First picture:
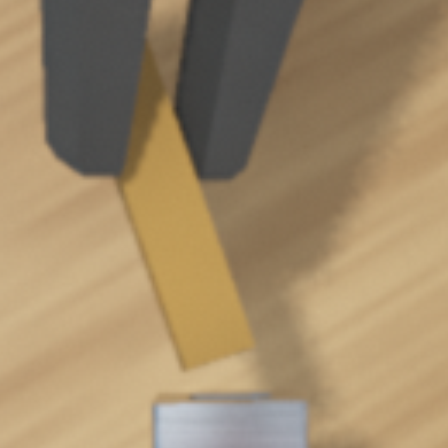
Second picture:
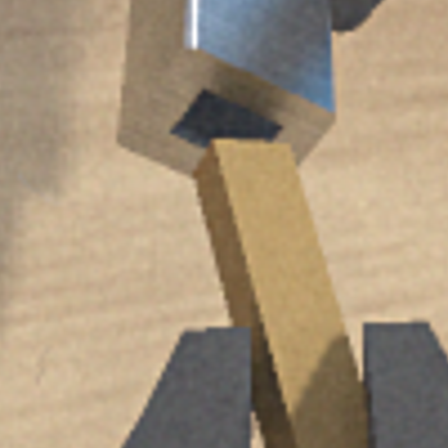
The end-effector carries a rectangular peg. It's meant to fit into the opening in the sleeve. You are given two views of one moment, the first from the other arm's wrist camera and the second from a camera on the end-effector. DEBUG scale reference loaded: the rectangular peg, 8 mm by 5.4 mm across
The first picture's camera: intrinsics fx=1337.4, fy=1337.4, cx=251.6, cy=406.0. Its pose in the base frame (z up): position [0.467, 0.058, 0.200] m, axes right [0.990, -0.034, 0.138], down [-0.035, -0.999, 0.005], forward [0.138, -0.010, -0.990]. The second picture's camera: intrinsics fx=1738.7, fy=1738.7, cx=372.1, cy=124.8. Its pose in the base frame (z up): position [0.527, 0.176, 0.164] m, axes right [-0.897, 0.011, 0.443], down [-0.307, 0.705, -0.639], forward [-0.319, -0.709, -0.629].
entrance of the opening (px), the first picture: (230, 396)
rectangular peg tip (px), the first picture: (218, 359)
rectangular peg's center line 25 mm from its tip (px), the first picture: (143, 146)
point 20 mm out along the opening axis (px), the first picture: (226, 216)
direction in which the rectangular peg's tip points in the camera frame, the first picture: [0.33, 0.94, 0.03]
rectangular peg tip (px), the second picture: (240, 158)
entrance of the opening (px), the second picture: (226, 129)
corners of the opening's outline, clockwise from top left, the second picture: (202, 88), (284, 126), (249, 169), (168, 133)
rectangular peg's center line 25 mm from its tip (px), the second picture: (305, 387)
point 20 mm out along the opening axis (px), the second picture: (223, 277)
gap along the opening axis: 4.2 mm
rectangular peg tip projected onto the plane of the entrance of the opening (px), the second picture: (241, 129)
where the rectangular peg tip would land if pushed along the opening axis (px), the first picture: (219, 397)

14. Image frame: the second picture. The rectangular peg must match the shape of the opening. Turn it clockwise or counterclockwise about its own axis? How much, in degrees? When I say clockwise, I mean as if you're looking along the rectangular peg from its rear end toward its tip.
clockwise, 10 degrees

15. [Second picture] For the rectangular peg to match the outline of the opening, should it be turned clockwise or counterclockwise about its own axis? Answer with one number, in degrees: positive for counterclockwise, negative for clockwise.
-10

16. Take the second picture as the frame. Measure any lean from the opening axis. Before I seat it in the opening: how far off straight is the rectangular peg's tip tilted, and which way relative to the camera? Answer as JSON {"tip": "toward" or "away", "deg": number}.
{"tip": "toward", "deg": 13}

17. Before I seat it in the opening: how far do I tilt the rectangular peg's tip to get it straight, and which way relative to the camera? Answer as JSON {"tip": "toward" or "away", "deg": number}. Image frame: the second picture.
{"tip": "away", "deg": 13}

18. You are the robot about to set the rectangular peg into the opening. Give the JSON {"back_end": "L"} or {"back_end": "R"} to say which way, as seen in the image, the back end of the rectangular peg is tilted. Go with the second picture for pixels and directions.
{"back_end": "R"}

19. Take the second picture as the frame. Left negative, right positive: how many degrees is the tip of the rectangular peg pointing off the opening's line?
-14°

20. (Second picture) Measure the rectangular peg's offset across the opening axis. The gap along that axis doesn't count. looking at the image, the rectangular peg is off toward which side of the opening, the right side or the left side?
the right side

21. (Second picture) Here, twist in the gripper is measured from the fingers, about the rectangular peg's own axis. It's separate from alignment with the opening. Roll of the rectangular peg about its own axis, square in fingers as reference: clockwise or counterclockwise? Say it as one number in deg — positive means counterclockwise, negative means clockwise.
-25
